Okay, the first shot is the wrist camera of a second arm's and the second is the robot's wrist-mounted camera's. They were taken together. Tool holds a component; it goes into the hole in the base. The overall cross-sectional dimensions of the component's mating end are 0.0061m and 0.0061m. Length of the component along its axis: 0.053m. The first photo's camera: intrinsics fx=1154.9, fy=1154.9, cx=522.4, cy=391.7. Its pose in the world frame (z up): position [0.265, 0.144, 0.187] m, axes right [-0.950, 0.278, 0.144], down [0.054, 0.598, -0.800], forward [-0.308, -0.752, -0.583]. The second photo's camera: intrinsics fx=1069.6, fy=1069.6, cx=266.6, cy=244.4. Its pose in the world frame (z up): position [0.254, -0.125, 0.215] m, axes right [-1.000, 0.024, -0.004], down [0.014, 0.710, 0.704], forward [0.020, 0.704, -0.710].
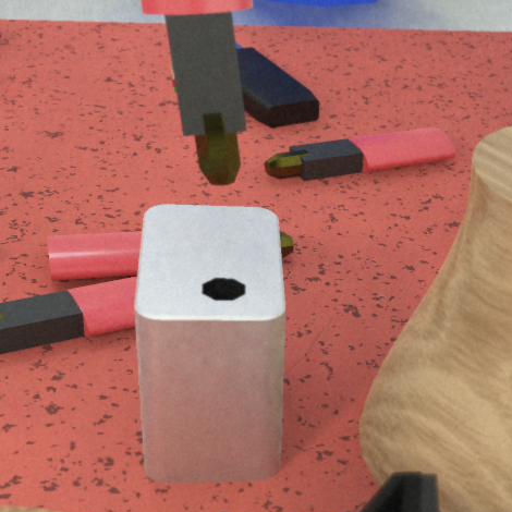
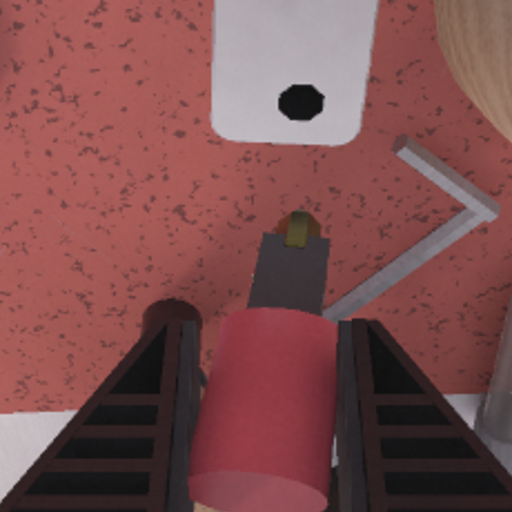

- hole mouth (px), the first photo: (223, 289)
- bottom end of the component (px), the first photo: (222, 182)
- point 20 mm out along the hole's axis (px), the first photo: (222, 179)
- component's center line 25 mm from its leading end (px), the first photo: (198, 11)
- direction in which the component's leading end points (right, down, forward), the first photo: [0.02, 0.89, 0.46]
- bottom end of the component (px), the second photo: (301, 220)
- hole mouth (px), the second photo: (301, 102)
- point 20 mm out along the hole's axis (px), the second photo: (303, 189)
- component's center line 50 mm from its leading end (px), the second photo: (257, 477)
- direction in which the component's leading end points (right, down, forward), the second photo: [0.12, -0.56, 0.82]
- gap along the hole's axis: 21.8 mm
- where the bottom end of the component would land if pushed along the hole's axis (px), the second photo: (298, 124)
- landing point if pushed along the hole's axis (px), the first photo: (223, 303)
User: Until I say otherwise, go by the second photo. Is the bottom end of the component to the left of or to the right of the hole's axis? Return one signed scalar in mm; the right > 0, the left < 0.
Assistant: -0.5
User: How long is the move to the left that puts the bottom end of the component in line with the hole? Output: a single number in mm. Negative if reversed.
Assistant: -0.5
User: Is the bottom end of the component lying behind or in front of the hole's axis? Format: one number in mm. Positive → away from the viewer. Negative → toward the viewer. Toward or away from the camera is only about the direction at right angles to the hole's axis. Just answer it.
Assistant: 4.3
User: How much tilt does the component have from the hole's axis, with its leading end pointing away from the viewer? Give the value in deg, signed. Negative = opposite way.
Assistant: 11
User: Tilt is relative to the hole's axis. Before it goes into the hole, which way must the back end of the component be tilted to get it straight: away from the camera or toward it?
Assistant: The back end must be tilted 11° away from the camera.
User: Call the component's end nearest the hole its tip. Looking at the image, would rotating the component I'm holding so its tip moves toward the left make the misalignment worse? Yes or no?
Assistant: No
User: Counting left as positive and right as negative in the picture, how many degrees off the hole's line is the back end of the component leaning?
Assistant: 6°
